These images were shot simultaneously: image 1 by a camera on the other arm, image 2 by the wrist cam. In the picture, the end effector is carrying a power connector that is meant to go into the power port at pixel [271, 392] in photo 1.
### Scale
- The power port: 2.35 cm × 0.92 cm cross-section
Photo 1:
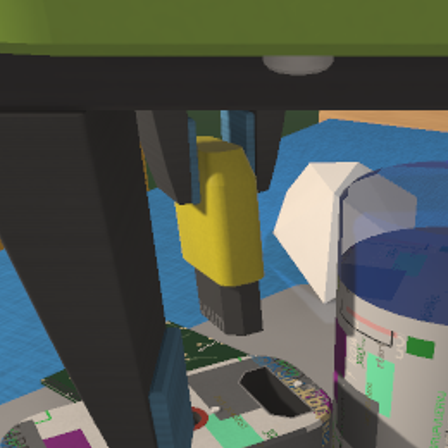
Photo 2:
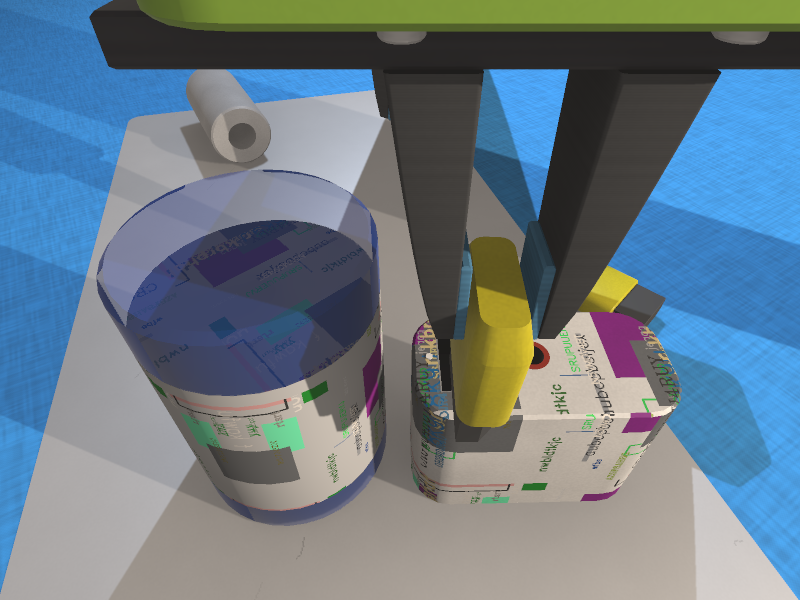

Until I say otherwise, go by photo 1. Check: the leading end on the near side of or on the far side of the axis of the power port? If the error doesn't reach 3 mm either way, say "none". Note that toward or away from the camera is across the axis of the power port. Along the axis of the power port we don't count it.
Far side
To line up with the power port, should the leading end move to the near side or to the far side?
Near side
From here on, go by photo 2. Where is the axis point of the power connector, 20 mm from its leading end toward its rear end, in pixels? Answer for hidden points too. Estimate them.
(481, 350)
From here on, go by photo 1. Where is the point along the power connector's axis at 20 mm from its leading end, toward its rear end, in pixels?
(219, 242)
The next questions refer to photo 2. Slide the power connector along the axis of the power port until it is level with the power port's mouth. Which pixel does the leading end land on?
(465, 420)
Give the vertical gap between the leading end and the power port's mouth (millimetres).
10.5
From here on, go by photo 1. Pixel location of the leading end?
(228, 320)
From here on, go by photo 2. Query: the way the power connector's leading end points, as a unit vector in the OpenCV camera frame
[-0.02, 0.67, 0.74]
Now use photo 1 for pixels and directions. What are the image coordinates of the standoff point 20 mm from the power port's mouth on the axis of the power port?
(269, 317)
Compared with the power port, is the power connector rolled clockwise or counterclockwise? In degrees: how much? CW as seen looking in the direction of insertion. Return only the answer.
1° clockwise
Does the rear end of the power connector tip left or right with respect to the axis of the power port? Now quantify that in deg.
3° left
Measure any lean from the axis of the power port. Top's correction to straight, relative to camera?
3° toward the camera.
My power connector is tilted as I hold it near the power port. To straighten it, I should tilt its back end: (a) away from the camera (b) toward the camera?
b
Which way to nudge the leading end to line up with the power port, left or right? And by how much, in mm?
9.7 mm right
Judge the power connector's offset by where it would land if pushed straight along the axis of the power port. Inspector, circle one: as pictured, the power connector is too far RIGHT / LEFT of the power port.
Left
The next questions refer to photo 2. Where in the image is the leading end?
(469, 397)
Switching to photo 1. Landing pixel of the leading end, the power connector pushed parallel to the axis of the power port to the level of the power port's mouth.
(230, 356)
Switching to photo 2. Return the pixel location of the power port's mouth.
(454, 356)
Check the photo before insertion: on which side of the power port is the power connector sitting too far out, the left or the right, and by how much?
The right, 5.3 mm
